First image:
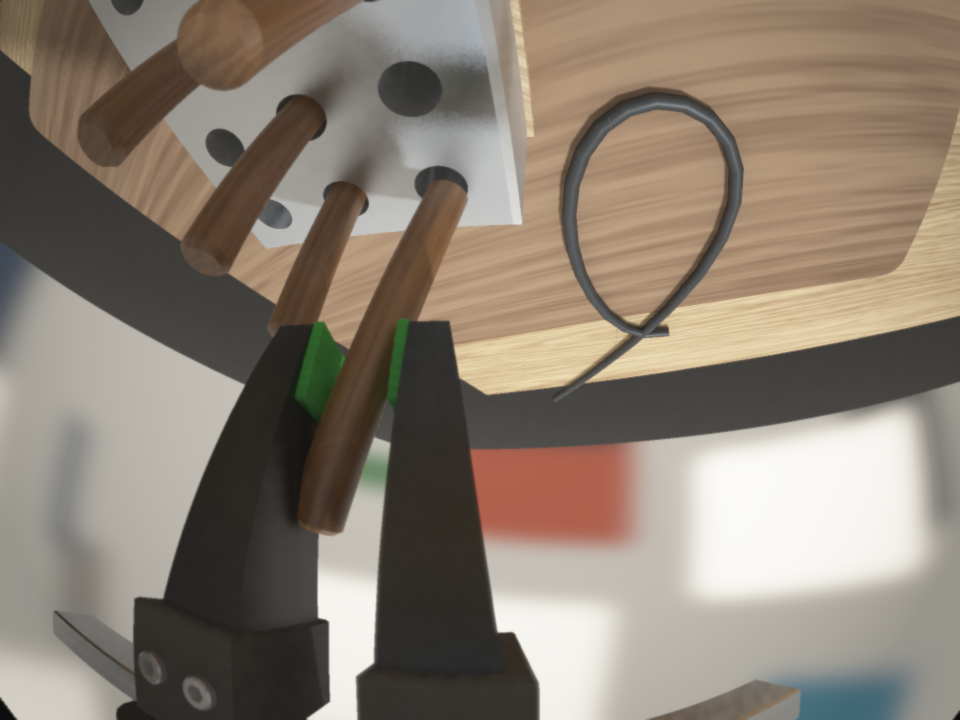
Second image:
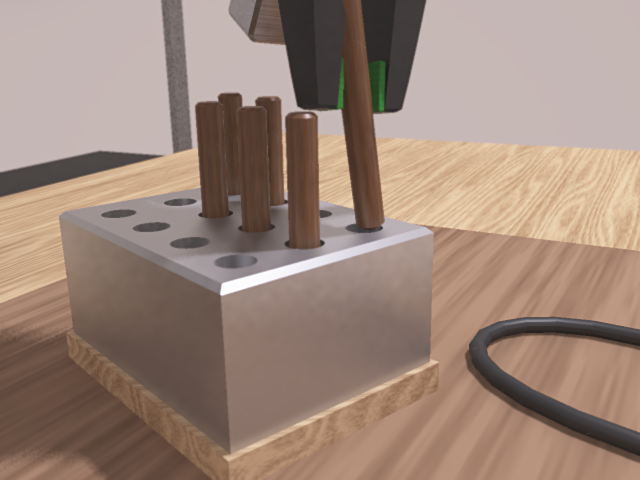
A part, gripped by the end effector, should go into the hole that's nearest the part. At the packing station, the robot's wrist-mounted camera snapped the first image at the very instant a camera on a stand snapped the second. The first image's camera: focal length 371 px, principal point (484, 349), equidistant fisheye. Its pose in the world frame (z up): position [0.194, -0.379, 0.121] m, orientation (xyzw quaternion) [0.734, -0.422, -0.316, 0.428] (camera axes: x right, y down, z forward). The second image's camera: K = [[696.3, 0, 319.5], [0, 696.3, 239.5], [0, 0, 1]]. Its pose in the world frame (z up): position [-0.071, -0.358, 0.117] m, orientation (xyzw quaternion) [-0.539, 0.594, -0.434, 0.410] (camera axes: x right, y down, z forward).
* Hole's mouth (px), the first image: (440, 187)
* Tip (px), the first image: (449, 192)
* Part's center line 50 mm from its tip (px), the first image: (353, 411)
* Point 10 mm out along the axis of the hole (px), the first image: (432, 217)
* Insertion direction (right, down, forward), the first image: [0.10, -0.89, 0.43]
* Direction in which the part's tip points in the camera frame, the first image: [0.27, -0.89, 0.37]
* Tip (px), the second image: (370, 225)
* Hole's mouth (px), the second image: (364, 227)
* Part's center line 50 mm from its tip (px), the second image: (351, 66)
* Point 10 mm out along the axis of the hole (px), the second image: (364, 197)
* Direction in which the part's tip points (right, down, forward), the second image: [0.14, 0.90, 0.41]
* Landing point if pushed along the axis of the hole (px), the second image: (370, 227)
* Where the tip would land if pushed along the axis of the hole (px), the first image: (449, 190)

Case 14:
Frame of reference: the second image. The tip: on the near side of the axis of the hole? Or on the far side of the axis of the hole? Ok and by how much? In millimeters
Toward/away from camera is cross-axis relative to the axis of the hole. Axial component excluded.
Far side, 0.4 mm

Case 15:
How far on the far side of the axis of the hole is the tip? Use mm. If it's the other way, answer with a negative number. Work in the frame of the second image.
0.4

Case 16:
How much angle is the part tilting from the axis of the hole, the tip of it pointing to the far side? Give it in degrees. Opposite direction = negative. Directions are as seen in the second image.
8

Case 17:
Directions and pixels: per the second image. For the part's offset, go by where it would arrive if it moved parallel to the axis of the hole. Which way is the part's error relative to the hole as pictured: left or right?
Right

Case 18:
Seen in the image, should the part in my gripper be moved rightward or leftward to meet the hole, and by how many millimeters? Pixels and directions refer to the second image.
Leftward, 2.1 mm

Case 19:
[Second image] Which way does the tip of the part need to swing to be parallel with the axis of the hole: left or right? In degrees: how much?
Left, 6°

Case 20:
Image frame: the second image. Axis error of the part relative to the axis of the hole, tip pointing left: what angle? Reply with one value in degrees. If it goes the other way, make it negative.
-6

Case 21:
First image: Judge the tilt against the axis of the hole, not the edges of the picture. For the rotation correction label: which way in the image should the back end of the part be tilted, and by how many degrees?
Right, 9°

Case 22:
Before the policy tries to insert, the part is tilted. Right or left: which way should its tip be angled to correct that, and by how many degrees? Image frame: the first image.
Left, 9 degrees
